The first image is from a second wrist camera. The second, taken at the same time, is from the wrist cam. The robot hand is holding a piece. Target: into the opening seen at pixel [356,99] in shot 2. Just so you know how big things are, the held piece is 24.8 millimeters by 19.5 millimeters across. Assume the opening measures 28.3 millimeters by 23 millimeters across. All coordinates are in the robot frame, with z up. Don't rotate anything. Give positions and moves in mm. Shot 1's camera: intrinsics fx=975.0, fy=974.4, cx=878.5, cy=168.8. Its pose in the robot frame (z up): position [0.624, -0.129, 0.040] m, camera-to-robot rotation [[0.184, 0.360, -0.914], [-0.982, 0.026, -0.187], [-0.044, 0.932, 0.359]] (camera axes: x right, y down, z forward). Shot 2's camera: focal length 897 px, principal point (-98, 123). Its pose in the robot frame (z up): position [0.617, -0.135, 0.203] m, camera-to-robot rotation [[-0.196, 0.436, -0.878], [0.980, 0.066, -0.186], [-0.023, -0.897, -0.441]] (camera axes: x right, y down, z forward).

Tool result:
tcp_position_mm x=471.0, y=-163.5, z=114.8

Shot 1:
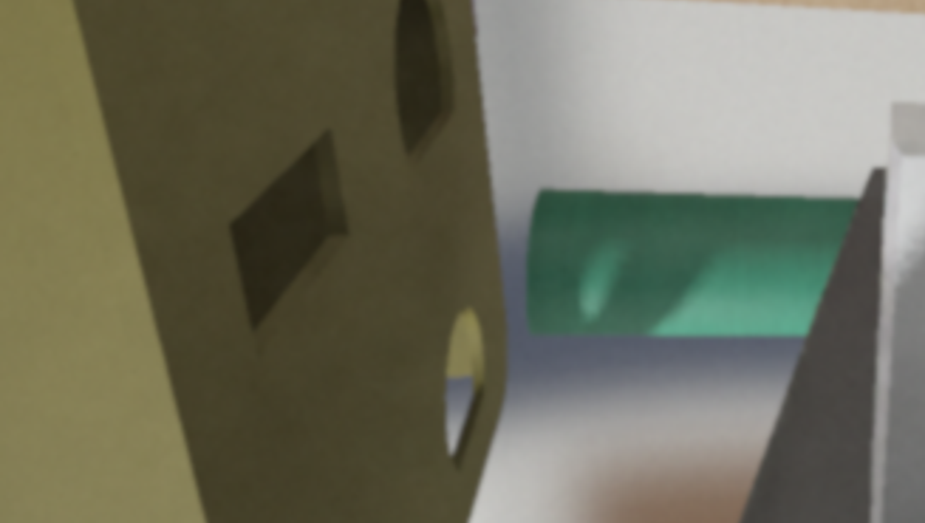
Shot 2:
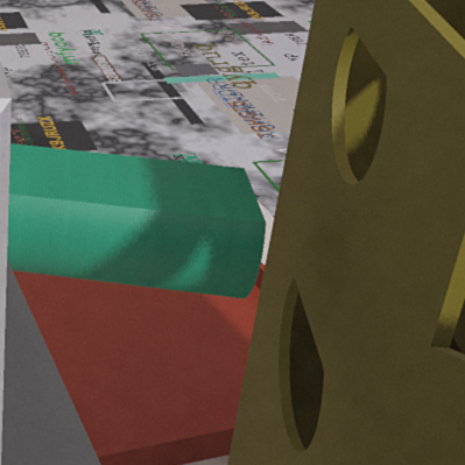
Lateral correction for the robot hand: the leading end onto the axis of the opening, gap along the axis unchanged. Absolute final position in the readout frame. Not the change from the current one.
x=468.1, y=-163.5, z=139.8
